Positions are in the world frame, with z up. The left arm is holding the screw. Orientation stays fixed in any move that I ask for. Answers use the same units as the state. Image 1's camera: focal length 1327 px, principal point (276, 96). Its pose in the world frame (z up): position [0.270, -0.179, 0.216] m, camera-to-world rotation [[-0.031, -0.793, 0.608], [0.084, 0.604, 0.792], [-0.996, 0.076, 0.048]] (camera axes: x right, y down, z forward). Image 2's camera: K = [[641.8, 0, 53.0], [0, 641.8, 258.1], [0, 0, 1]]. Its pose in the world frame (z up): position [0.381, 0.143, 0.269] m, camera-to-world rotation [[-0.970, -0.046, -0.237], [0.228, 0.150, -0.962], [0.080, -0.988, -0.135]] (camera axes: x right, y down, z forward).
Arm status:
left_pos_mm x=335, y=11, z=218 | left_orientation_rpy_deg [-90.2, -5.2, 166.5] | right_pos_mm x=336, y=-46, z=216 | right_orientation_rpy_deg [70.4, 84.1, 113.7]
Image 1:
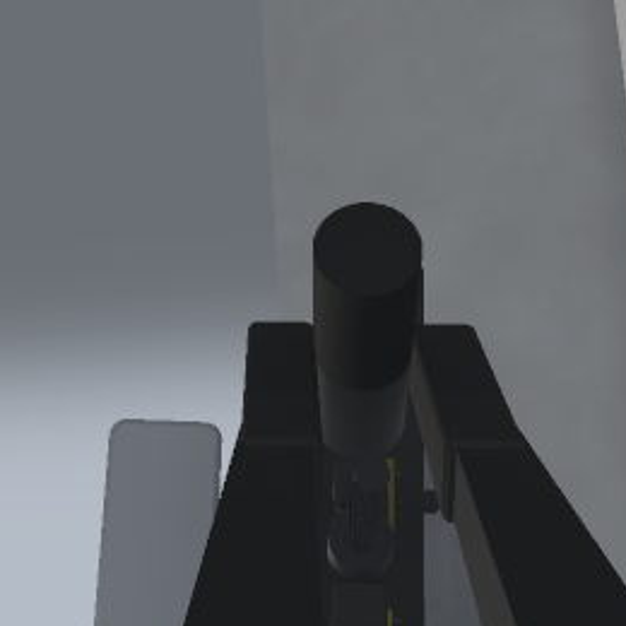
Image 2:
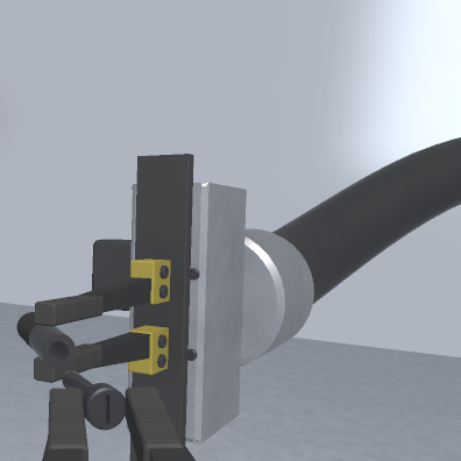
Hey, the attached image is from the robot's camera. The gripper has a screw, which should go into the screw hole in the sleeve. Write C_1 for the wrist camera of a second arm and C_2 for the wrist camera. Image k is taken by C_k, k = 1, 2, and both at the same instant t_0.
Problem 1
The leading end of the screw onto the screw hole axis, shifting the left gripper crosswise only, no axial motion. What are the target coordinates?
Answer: x=332, y=11, z=220
